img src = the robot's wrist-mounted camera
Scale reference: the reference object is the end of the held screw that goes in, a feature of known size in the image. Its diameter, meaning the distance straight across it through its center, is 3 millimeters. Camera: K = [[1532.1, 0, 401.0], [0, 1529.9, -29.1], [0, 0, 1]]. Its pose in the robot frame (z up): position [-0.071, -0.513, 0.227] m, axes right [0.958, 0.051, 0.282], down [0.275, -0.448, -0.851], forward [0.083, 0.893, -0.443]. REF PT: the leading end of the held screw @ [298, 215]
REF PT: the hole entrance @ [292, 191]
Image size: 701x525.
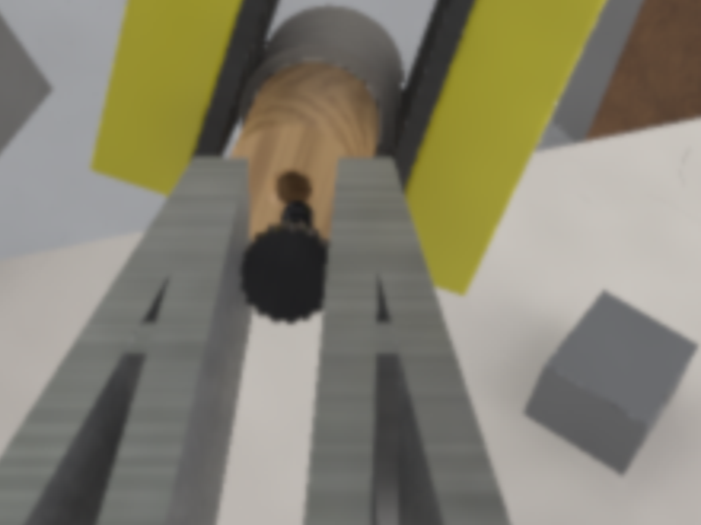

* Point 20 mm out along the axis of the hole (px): [256, 297]
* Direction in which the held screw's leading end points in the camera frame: [-0.04, -0.02, 1.00]
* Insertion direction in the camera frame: [0.07, -0.28, 0.96]
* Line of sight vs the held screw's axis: 10°
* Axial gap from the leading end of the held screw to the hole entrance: 3 mm
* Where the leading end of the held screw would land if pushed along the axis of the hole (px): [302, 201]
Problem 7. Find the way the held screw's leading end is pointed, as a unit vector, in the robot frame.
[0.04, 0.90, -0.44]
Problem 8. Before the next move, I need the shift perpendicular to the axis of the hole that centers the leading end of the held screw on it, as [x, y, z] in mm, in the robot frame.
[-1.2, 0.2, 0.6]
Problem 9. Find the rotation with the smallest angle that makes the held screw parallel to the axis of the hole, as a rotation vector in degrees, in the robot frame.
[17, -1, -1]
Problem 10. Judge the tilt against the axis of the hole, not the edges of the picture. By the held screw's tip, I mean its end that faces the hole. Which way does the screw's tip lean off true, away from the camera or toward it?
Away
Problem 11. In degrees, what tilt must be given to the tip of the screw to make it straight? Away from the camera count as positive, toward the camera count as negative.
-17°
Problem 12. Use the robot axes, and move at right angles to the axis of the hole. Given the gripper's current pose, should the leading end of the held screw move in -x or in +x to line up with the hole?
-x
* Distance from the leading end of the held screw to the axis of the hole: 1 mm
